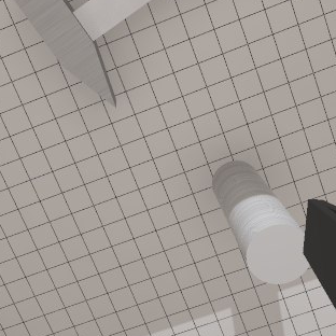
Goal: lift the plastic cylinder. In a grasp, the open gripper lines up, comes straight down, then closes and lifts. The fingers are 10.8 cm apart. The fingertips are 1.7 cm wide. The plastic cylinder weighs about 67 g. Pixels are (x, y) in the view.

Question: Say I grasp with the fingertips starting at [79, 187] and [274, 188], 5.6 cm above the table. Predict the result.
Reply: A finger hits the plastic cylinder on the way in.
